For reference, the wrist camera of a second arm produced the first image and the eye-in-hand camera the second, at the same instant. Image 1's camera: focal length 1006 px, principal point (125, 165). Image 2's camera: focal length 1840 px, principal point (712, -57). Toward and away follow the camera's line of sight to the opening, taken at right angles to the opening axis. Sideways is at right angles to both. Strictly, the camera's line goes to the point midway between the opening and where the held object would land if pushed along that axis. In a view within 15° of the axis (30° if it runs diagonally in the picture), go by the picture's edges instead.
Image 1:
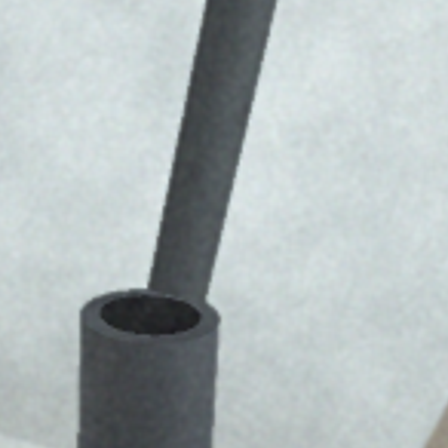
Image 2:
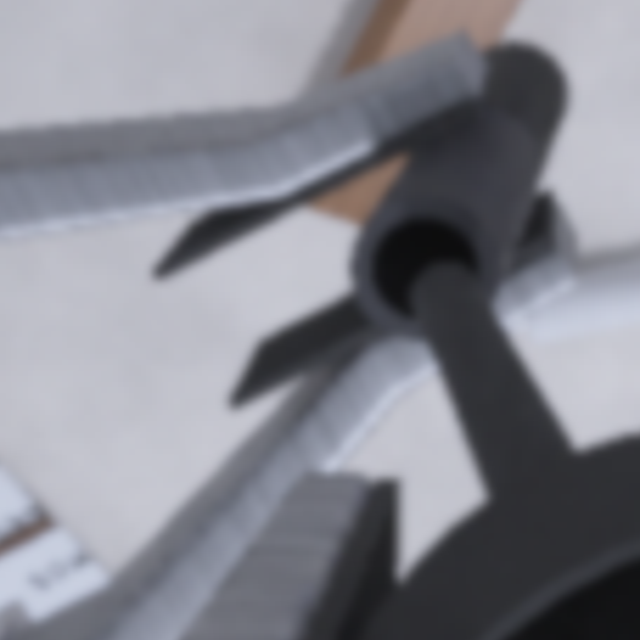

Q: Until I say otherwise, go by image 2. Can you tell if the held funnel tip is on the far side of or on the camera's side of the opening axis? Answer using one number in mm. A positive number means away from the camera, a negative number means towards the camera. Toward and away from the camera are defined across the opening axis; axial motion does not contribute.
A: +1

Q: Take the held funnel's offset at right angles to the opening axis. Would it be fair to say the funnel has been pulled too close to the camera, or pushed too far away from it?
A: pushed

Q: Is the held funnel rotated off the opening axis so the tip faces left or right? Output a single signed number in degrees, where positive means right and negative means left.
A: -18

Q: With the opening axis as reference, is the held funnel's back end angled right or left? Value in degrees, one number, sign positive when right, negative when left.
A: +18
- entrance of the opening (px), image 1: (150, 314)
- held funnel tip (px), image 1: (176, 294)
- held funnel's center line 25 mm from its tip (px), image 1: (231, 45)
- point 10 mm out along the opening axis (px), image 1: (154, 216)
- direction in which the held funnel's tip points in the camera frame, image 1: [-0.22, 0.98, -0.03]
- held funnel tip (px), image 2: (445, 295)
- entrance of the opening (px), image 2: (425, 269)
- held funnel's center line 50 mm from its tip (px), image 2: (584, 581)
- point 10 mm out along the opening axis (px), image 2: (404, 309)
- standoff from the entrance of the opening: 2 mm
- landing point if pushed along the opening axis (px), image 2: (448, 288)
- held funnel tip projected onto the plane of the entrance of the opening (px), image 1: (175, 311)
